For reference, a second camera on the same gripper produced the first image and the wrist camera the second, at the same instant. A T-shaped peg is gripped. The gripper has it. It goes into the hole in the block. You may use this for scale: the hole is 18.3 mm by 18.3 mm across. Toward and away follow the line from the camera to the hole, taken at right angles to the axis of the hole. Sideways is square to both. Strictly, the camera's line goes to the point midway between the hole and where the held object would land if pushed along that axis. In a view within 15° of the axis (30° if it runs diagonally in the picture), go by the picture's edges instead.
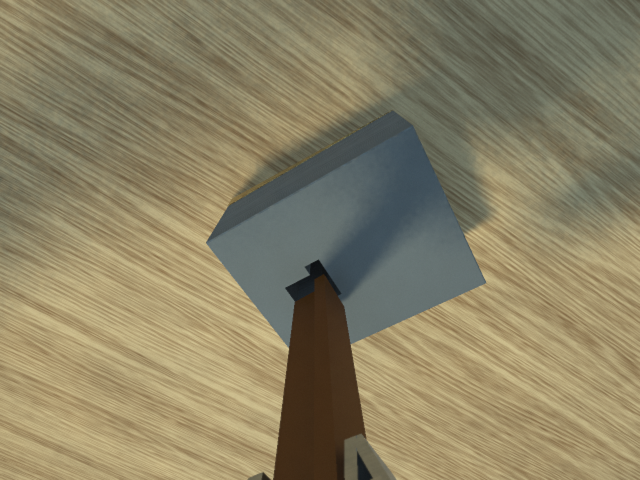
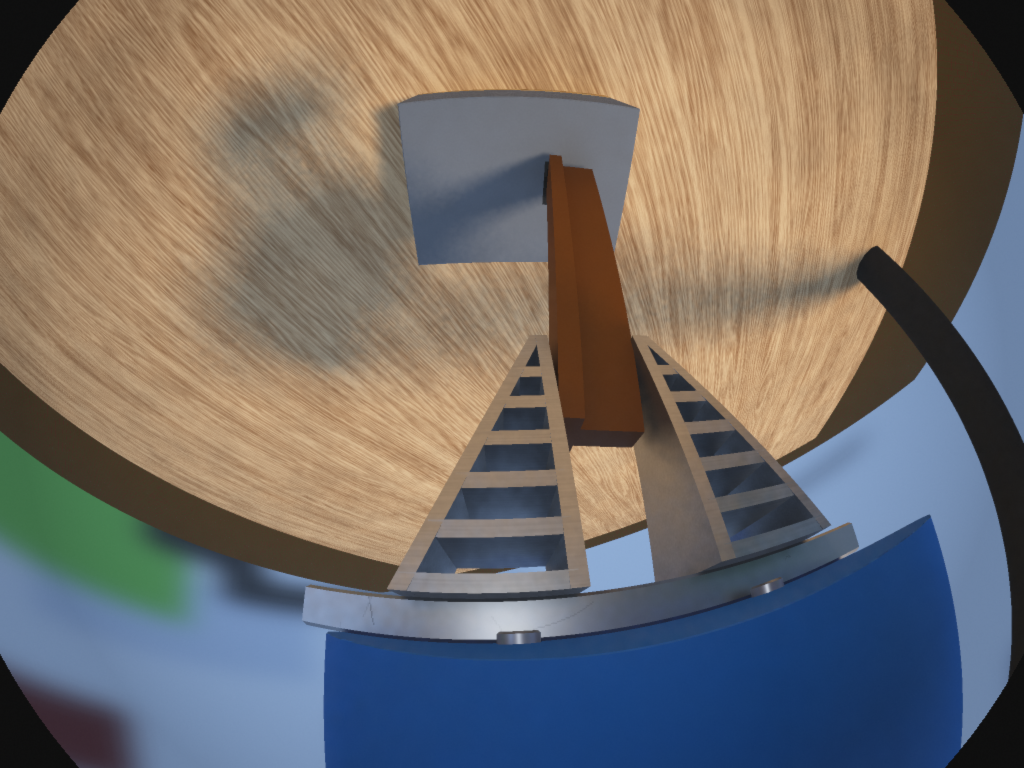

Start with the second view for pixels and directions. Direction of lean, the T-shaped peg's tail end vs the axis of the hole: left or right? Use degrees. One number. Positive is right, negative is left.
-9
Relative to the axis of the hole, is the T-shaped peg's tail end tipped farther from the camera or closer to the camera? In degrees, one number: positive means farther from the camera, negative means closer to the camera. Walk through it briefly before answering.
Tip at [569, 175]
50 mm back along its center line: [580, 254]
If it were straight, that would be at [603, 233]
The difference has a component of 10.9 px farther from the camera
At about 3.25 px/mm, that's 10.9 / 3.25 = 3.4 mm
Its tail end leans asin(3.4 / 50) = 4° that way, so its tip points closer to the camera
So: 4
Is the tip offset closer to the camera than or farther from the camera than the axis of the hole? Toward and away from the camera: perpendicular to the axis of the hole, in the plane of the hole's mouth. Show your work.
The second view: tip at [569, 175], hole at [567, 184]
The first view: tip at [316, 300], hole at [310, 286]
Let g be the gap along the axis, d the offset away from the second view's camera, and s the offset to the right in the second view
s ≈ 2.6 mm
In the second view it looks -2.7 mm out along the axis: 0.36 g + 0.93 d - 0.02 s = -2.7
In the first view it looks 5.0 mm out along the axis: 0.53 g - 0.35 d + 0.77 s = 5.0
Solving: g = 3.0 mm, d = -4.0 mm
So: Closer
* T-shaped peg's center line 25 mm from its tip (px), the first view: [317, 331]
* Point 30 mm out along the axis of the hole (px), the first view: [308, 335]
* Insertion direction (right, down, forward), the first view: [0.00, -0.43, 0.90]
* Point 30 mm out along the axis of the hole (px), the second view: [583, 214]
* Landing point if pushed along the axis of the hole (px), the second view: [568, 173]
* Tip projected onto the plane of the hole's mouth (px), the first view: [316, 295]
